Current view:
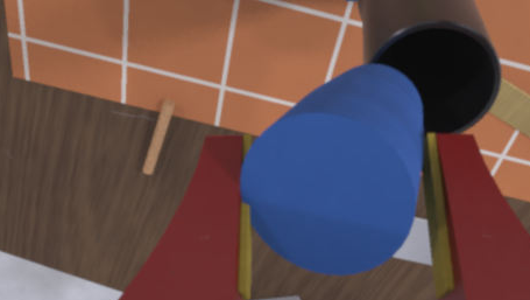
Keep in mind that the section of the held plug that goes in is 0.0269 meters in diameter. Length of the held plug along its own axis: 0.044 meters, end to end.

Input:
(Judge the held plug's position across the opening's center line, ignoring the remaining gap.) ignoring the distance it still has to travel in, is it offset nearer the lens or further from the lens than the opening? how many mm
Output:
further from the lens, 2.6 mm

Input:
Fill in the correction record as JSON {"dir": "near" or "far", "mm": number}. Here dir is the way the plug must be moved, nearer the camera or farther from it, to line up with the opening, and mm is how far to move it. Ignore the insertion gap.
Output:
{"dir": "near", "mm": 2.6}

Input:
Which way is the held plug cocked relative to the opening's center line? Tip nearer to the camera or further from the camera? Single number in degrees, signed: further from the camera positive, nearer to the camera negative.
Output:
14.9

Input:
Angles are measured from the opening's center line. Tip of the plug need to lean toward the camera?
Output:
Yes

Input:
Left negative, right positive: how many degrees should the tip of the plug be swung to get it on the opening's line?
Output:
-9.1°

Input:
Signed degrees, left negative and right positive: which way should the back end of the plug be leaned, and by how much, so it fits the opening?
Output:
+9.1°

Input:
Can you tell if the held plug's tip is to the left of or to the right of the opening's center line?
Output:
left
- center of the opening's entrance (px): [431, 86]
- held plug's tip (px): [372, 112]
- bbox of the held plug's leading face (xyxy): [325, 63, 422, 157]
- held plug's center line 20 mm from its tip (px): [354, 144]
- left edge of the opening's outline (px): [369, 94]
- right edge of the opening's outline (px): [495, 77]
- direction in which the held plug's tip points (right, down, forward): [0.29, -0.41, 0.86]
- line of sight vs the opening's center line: 29.9°
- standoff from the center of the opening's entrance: 3.5 mm
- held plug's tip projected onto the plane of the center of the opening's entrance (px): [372, 104]
